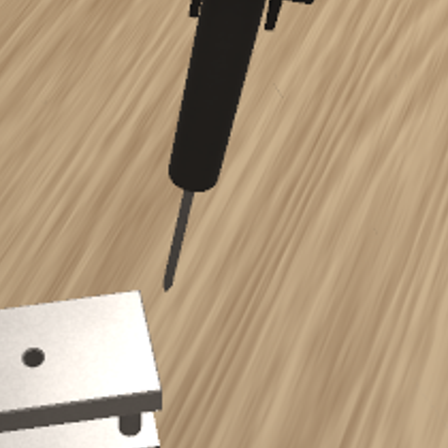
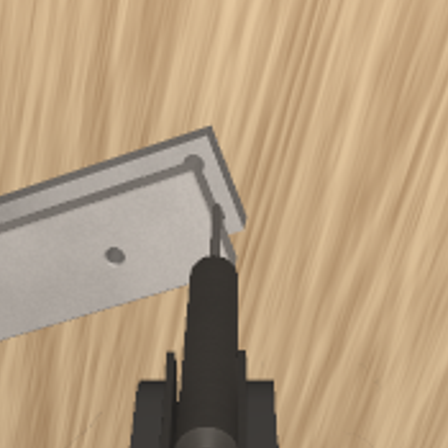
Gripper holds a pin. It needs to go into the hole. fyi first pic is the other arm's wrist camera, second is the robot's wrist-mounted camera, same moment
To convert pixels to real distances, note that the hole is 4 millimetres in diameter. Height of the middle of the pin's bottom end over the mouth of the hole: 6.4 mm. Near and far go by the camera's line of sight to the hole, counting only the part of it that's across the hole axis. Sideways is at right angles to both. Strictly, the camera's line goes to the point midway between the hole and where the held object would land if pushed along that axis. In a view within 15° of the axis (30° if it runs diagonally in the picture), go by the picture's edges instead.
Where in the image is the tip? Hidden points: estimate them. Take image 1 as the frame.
[165, 292]

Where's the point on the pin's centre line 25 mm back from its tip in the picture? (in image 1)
[184, 212]

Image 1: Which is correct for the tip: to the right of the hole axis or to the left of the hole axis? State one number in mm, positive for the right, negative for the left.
27

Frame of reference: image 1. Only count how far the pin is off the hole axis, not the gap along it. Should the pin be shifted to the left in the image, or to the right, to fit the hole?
It should be shifted to the left.

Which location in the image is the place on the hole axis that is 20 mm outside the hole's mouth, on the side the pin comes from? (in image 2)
[94, 297]

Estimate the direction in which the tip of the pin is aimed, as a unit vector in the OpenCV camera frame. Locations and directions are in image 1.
[-0.03, 0.58, 0.82]

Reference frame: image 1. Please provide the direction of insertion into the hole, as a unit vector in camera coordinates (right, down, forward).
[0.08, 0.60, 0.80]

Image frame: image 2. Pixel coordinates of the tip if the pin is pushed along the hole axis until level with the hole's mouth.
[220, 191]

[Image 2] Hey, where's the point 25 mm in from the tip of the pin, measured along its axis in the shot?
[214, 253]

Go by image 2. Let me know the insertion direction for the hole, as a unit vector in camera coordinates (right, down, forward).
[0.10, -0.46, 0.88]

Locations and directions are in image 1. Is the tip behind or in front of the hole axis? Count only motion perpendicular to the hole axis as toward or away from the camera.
Behind

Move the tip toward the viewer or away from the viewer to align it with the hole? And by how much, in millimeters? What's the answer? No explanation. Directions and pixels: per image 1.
10 mm toward

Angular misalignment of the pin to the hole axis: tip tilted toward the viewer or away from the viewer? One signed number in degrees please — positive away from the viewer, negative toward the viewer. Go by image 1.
1

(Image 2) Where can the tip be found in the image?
[216, 203]

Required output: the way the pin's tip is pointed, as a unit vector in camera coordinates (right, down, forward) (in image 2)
[0.00, -0.46, 0.89]

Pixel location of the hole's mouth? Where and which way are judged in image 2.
[114, 257]

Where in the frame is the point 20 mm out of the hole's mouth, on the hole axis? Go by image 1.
[24, 299]

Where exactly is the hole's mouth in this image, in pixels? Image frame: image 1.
[33, 357]

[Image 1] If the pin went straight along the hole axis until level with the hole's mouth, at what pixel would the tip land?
[164, 310]
